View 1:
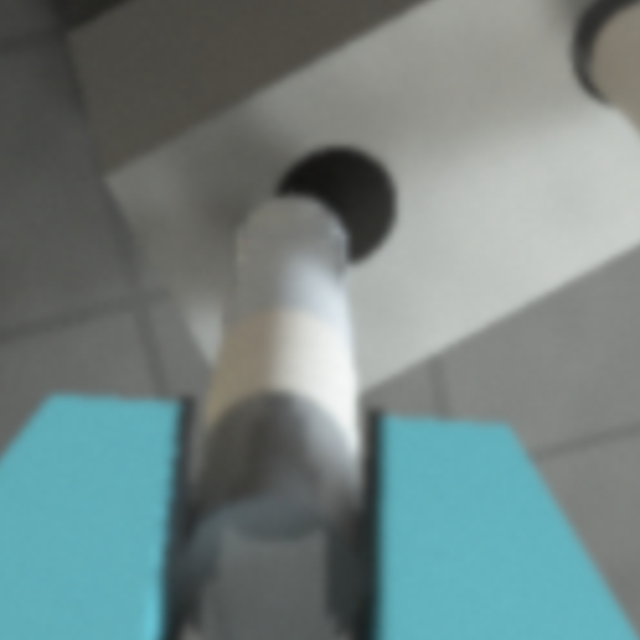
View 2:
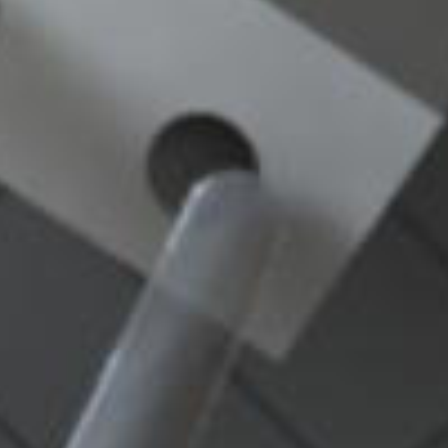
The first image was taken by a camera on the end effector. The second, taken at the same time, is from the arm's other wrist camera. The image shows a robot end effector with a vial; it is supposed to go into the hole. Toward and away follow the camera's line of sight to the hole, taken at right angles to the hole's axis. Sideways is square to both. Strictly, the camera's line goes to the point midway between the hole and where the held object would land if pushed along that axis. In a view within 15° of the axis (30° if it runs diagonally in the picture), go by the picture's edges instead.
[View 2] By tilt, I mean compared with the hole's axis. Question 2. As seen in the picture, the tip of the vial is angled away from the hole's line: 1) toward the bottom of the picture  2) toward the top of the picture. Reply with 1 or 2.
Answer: 2
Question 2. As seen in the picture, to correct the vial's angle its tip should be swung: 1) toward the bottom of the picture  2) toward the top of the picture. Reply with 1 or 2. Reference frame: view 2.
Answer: 1
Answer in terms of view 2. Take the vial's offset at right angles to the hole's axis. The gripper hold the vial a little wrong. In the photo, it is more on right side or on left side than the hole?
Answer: Right side
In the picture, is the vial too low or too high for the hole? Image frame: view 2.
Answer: It's too low in the picture.
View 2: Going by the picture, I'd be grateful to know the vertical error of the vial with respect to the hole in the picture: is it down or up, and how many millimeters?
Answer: Down, 2 mm
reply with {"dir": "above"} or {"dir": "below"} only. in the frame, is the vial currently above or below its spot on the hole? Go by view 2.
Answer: {"dir": "below"}
